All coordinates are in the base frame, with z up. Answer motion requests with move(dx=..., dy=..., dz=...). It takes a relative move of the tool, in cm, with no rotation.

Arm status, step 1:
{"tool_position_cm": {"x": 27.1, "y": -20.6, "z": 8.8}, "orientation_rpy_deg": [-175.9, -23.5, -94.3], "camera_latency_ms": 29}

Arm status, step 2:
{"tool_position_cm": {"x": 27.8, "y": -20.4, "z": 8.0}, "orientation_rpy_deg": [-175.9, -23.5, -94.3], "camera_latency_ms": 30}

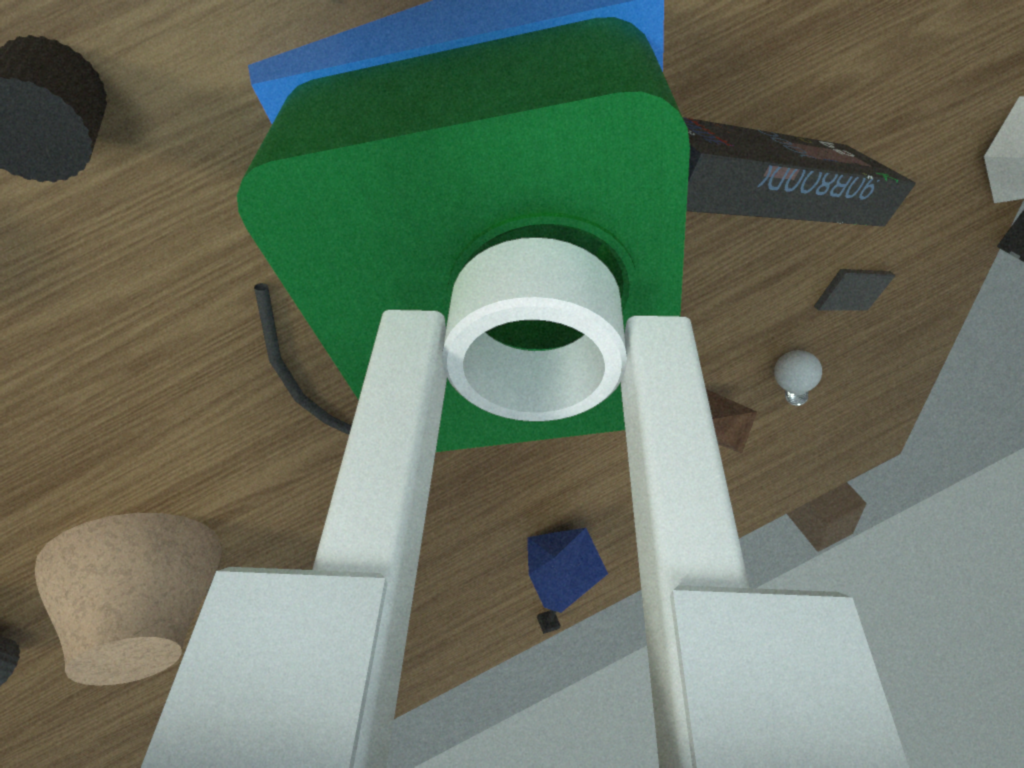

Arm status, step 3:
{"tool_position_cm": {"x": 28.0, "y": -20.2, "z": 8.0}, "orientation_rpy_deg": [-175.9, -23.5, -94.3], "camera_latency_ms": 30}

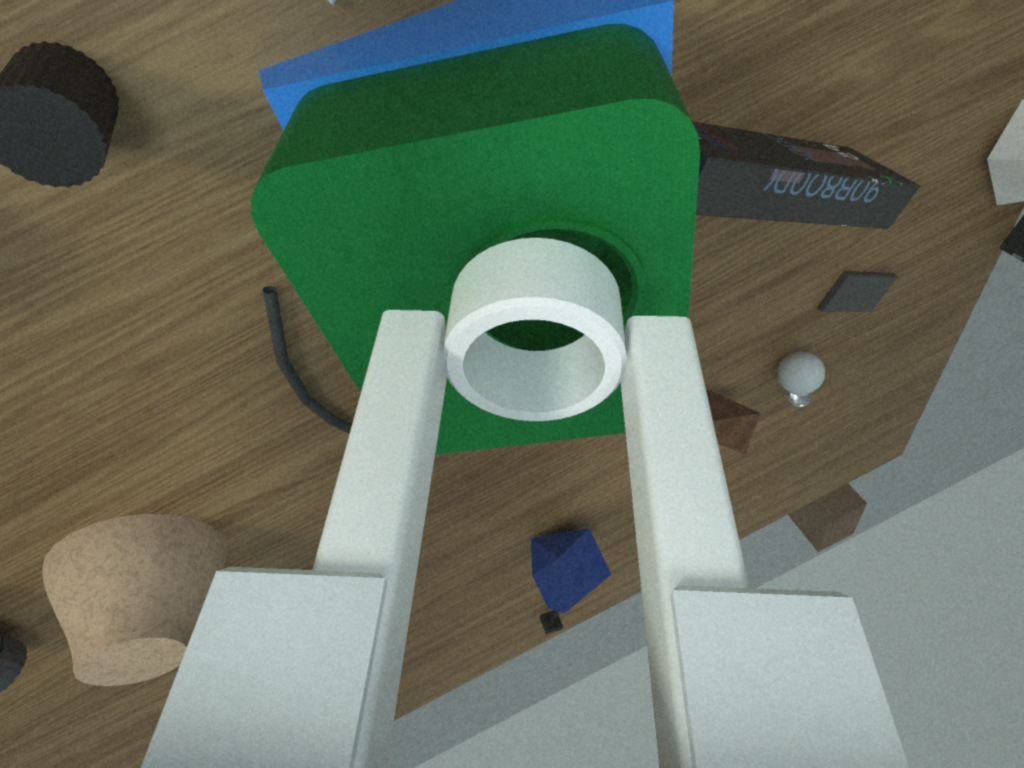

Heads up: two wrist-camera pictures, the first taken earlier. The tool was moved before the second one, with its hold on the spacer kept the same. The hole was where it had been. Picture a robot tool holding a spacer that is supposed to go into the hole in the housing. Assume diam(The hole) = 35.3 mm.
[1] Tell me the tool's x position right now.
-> 28.0
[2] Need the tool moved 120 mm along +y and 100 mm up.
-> move(dx=0.0, dy=12.0, dz=10.0)
